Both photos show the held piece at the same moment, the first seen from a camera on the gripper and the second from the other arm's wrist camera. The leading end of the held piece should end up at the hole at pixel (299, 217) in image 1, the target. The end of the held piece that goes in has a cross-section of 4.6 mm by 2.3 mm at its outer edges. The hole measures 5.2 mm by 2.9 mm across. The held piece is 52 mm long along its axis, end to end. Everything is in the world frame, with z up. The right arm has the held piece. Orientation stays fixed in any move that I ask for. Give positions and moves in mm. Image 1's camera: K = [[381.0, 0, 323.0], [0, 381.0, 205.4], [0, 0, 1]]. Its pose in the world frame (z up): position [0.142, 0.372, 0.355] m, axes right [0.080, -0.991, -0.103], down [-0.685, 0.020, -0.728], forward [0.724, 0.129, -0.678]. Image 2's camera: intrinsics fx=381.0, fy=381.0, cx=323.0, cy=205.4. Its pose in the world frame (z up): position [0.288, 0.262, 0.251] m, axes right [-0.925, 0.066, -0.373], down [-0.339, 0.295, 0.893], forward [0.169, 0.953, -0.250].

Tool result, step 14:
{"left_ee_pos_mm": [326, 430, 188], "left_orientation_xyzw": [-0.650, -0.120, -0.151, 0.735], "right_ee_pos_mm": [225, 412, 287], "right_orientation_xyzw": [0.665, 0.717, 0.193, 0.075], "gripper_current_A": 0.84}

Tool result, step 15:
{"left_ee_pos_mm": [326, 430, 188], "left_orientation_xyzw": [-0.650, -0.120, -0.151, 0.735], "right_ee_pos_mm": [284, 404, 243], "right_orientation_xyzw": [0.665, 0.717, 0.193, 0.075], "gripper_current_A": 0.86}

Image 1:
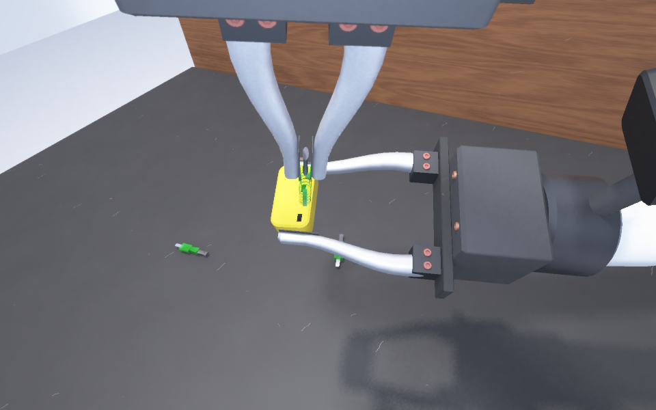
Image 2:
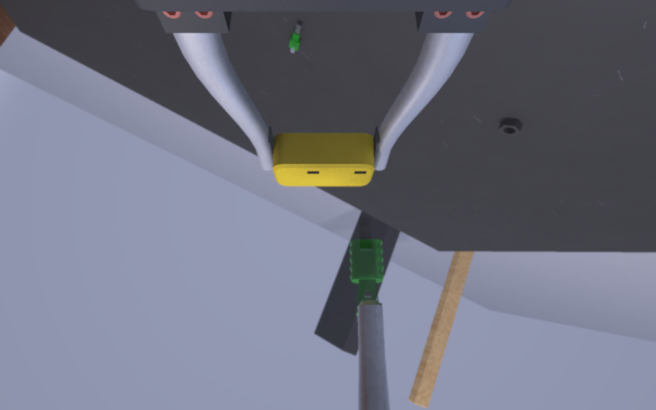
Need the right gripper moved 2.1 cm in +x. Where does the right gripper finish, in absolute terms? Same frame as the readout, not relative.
[305, 404, 243]

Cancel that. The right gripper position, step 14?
[225, 412, 287]
